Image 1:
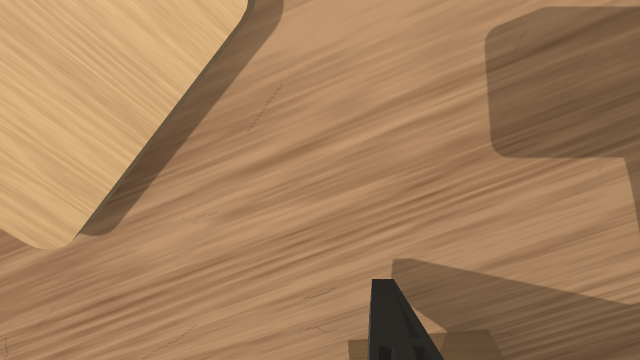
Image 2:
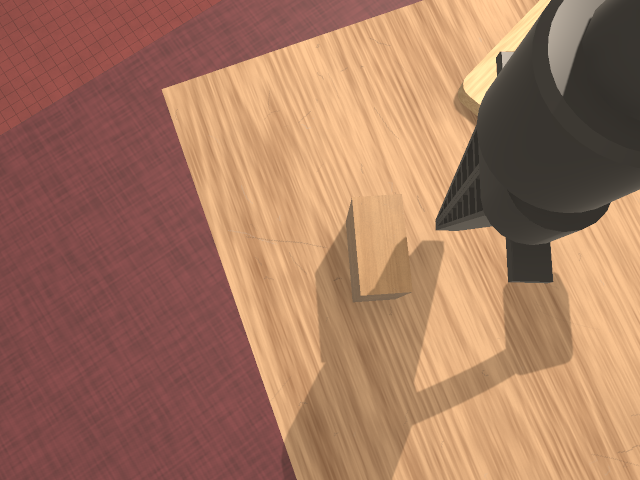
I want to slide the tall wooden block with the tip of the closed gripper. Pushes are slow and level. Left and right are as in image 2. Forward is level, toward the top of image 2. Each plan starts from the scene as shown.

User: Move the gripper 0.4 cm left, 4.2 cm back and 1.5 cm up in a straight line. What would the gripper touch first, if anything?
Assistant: Nothing

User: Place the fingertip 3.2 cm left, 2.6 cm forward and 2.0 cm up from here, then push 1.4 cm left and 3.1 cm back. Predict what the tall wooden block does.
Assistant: It slides along with almost no turn.

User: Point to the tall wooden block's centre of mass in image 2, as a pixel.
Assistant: [375, 252]

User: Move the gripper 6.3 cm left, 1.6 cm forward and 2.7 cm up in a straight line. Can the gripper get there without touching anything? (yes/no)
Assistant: no

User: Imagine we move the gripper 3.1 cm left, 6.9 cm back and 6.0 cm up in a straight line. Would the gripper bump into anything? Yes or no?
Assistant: No
